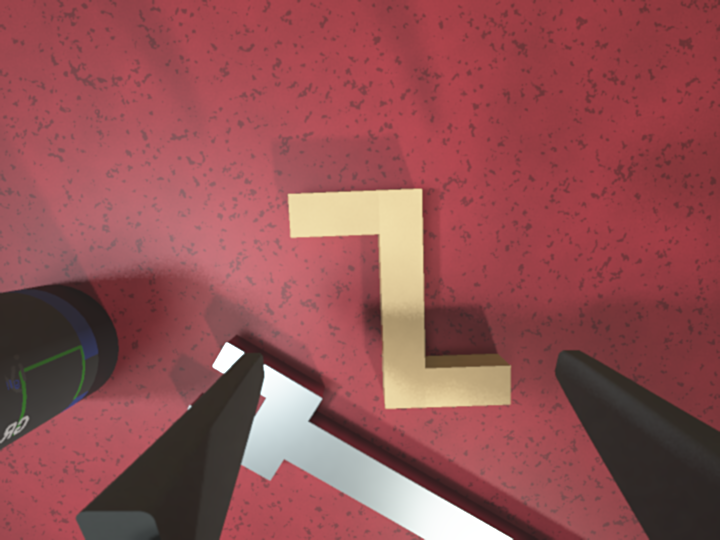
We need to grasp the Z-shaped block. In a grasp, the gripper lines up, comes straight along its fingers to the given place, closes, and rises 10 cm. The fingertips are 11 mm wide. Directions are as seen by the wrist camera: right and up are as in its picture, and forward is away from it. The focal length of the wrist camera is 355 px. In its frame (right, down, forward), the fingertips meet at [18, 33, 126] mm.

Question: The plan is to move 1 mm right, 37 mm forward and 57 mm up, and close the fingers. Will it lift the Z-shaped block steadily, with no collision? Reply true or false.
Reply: false

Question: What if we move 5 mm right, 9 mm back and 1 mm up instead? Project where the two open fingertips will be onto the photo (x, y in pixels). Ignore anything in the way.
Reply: [271, 368] and [587, 365]

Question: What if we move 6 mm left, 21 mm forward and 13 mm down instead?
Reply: [262, 382] and [513, 380]
